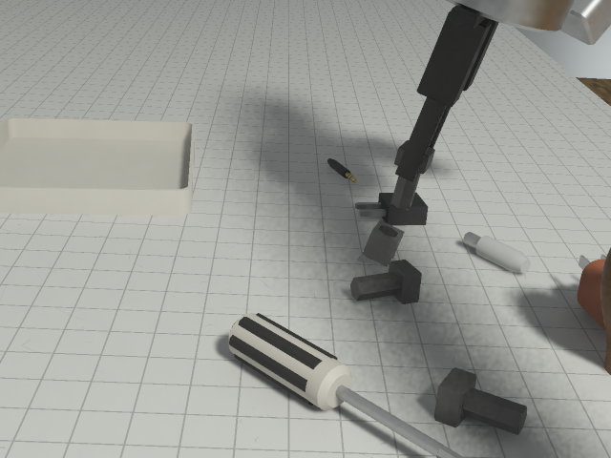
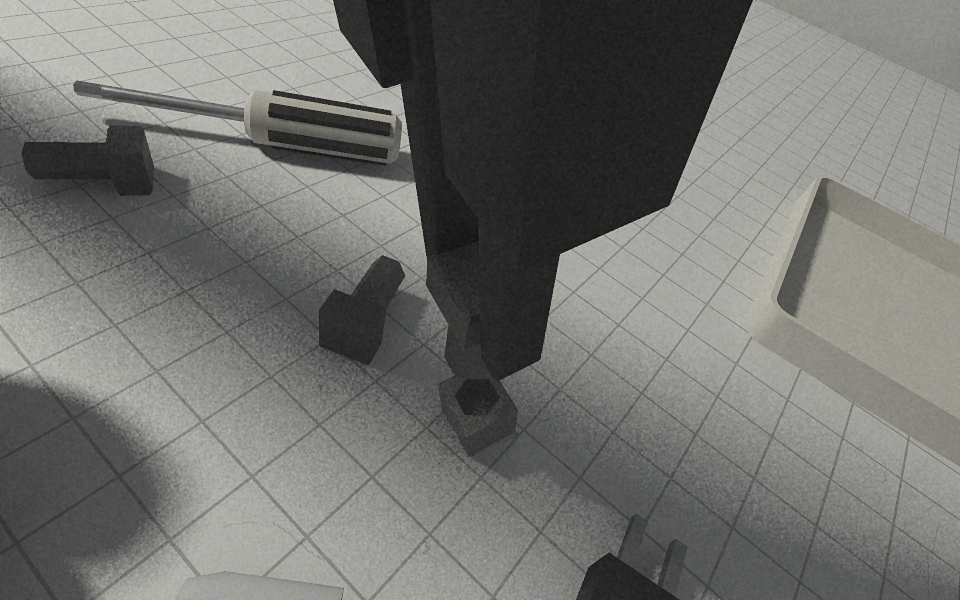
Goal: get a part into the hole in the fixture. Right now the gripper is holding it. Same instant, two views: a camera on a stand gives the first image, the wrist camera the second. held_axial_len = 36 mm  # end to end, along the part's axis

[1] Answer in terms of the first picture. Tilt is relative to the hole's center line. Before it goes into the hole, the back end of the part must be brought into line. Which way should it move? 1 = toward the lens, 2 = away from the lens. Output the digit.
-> 1
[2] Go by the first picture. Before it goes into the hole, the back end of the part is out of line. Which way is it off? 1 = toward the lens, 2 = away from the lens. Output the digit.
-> 2
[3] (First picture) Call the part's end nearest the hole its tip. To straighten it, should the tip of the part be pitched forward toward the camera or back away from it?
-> The tip should be pitched back away from the camera.
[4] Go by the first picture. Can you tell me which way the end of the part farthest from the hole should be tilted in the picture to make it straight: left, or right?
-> Right
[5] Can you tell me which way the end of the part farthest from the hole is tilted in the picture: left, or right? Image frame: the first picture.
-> Left
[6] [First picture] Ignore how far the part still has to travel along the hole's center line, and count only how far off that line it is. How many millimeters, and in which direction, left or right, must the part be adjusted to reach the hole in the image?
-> 0.7 mm, left
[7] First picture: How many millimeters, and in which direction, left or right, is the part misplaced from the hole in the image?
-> 0.7 mm, right
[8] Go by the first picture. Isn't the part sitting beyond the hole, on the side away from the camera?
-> No
